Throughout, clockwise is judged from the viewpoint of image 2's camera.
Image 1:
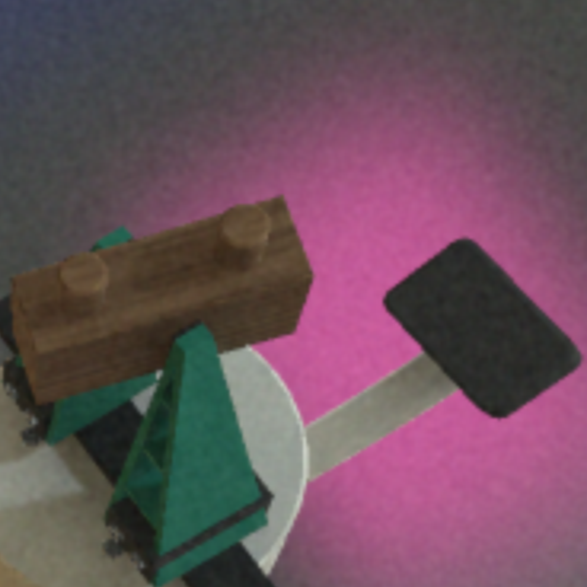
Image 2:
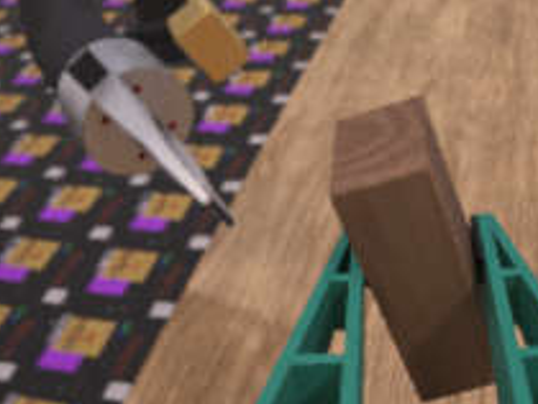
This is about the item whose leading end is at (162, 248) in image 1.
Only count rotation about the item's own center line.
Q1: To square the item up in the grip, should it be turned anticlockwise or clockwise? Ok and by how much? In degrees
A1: 17° clockwise

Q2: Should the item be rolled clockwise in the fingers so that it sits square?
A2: Yes
